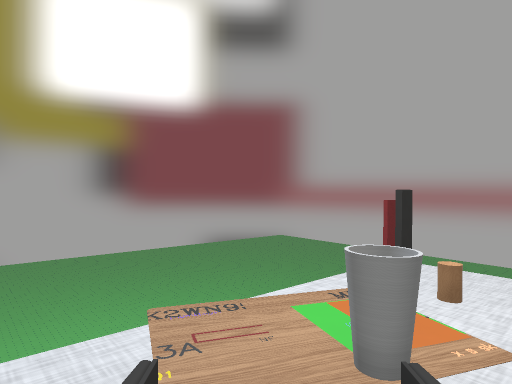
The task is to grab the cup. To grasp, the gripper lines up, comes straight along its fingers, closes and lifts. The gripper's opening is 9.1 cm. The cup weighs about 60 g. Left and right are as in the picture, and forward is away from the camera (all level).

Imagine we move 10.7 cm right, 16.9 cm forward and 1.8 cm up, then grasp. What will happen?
It's held firmly, and lifts cleanly.

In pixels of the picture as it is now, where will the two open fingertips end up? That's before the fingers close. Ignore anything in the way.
(337, 249) and (441, 250)

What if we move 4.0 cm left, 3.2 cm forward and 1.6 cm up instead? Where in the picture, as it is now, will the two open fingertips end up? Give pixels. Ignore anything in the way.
(93, 299) and (287, 301)

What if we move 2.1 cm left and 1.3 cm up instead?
(103, 337) and (345, 339)
